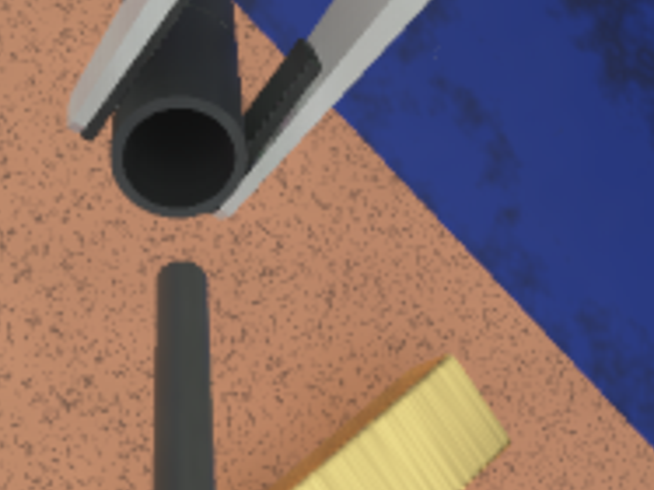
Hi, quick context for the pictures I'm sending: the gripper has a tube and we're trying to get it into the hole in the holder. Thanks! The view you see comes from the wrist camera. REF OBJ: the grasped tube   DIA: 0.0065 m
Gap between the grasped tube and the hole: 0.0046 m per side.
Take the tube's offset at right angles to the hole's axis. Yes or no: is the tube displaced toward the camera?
No
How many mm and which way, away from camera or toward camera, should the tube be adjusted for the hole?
2.8 mm toward the camera.
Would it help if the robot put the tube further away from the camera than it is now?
No
